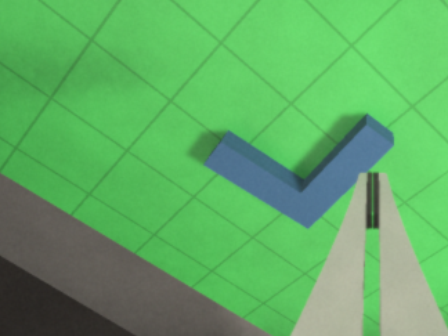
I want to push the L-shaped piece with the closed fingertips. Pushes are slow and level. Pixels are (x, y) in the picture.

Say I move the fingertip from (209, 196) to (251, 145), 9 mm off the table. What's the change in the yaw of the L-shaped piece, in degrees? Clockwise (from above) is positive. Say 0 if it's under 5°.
26

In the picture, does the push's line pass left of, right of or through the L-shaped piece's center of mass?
Left of it

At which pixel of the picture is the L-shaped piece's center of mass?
(303, 173)
